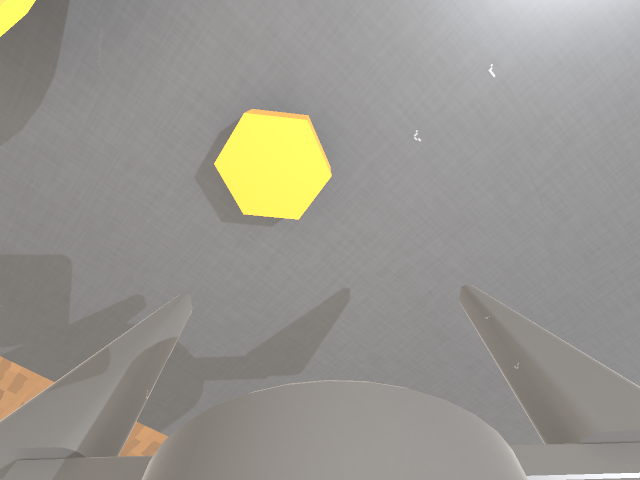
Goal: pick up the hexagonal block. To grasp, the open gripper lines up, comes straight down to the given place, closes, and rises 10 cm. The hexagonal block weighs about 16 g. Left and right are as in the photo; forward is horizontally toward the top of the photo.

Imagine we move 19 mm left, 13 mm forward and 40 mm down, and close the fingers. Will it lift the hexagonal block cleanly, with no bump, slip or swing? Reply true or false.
false
